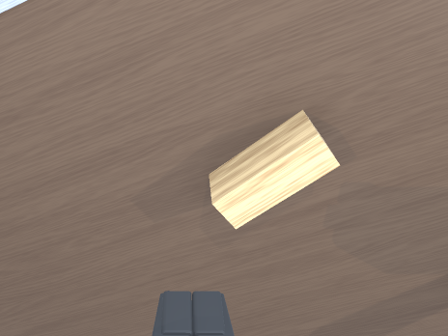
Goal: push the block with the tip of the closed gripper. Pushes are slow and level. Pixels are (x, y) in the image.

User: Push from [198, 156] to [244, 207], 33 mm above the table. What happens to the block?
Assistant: It slides, and turns counterclockwise by about 40° (seen from above).
